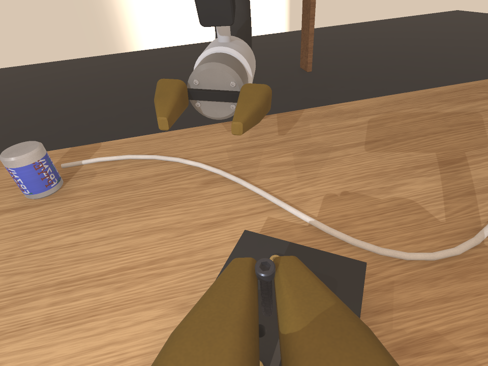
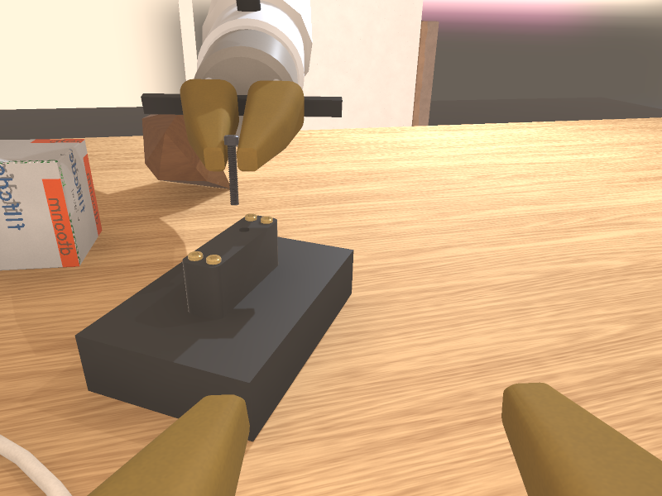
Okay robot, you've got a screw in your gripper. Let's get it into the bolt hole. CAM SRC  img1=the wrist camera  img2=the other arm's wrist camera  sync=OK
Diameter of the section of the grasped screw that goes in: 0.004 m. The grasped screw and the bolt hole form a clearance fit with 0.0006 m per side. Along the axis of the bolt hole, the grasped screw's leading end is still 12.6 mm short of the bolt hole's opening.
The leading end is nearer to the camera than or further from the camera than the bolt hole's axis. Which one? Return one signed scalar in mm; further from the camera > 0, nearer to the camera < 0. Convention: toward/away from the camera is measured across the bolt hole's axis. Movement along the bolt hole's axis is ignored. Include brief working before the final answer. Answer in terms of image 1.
Image 1: leading end at (267, 311), bolt hole at (259, 330)
Image 2: leading end at (234, 204), bolt hole at (244, 229)
Let g be the gap along the axis, d the offset away from image 1's camera, and s the offset to the right in image 1
s ≈ 3.5 mm
In image 1 it looks 6.0 mm out along the axis: 0.44 g + 0.9 d - 0.03 s = 6.0
In image 2 it looks 11.5 mm out along the axis: 0.92 g - 0.38 d + 0.04 s = 11.5
Solving: g = 12.6 mm, d = 0.6 mm
Answer: 0.6

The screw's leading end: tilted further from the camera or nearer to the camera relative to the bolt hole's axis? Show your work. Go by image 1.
If it were straight, the screw would be seen about 29° from end-on
It's seen about 24° from end-on
Its rear end leans 29 - 24 = 5° nearer to the camera, so its leading end points further from the camera
Answer: further

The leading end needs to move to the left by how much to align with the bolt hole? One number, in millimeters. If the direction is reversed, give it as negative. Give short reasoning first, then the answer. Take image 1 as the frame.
Leading end at (267, 311), bolt hole at (259, 330)
Gap along the axis ≈ 12.6 mm
Pushed straight in, it lands at (268, 328)
Its miss has a component of 9.0 px to the right
Scale that way ≈ 2.53 px/mm
Offset = 9.0 / 2.53 = 3.6 mm
Answer: 3.6
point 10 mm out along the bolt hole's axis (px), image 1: (258, 317)
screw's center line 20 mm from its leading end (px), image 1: (266, 283)
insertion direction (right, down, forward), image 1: [0.08, 0.80, 0.59]
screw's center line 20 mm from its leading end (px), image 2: (232, 159)
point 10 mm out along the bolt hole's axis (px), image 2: (243, 209)
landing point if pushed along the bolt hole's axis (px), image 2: (236, 230)

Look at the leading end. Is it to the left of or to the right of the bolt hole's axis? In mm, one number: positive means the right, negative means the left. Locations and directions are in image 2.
-3.6

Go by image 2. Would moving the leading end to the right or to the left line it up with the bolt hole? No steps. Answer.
right
